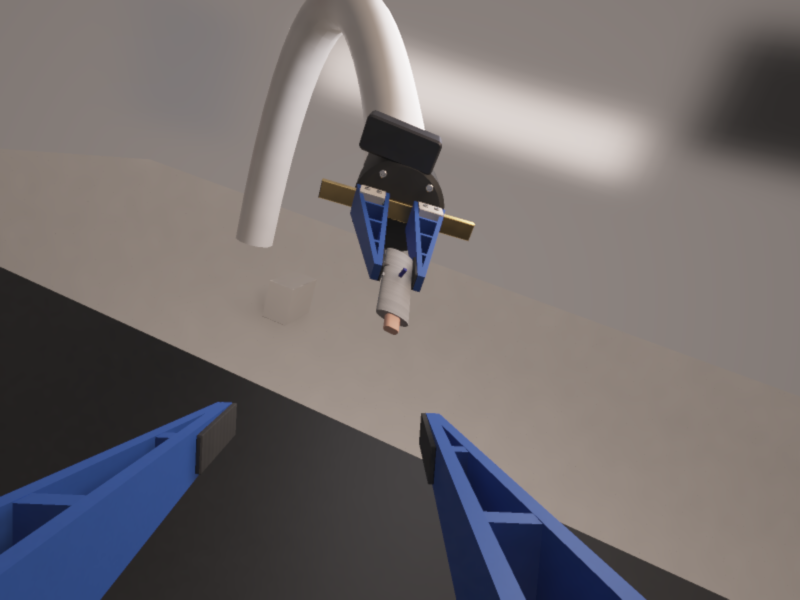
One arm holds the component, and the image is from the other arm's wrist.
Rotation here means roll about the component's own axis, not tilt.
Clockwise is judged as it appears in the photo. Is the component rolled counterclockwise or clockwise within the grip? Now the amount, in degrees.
clockwise, 16 degrees

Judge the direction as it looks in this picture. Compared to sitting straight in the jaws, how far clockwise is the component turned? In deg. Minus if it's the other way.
16
